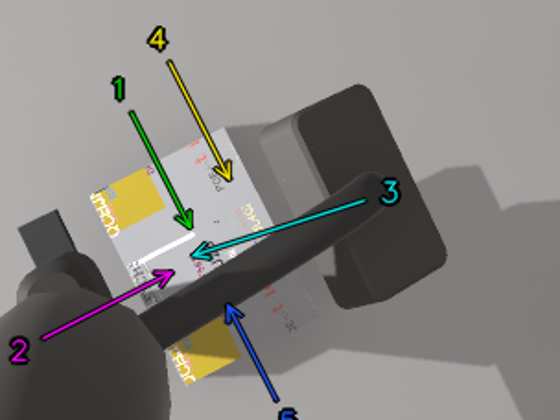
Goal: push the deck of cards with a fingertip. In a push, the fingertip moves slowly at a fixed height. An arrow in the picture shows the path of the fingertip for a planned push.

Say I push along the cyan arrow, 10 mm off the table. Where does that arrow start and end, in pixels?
From (364, 200) to (193, 255)

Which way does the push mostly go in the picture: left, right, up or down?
left

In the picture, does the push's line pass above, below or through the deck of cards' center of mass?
Through it

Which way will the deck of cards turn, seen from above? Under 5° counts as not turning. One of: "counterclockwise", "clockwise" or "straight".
straight
